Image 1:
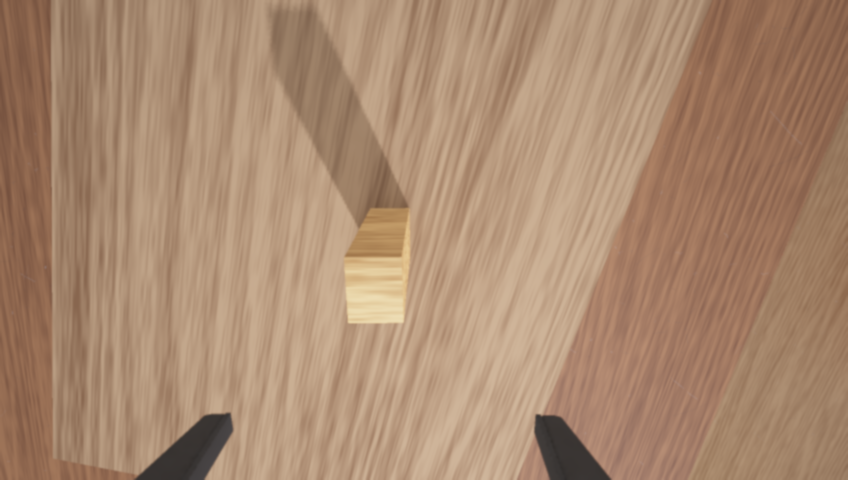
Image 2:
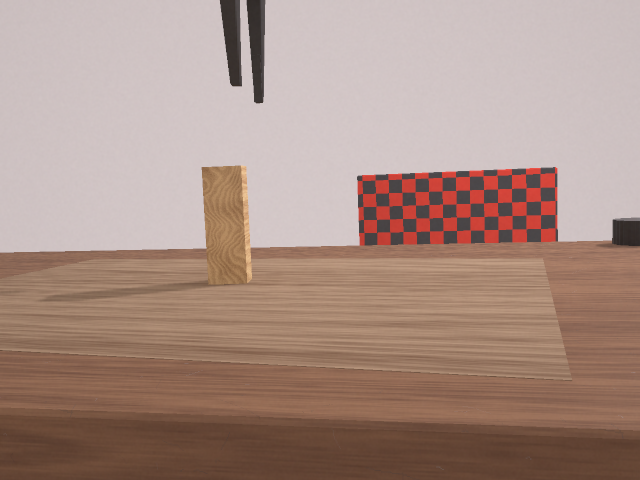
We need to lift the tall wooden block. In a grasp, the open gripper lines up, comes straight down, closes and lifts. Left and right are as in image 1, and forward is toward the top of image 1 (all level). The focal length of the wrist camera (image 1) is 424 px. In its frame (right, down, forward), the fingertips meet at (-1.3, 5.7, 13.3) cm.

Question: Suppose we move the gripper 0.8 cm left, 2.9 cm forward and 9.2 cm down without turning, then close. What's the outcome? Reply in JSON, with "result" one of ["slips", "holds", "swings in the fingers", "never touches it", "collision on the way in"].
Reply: {"result": "holds"}
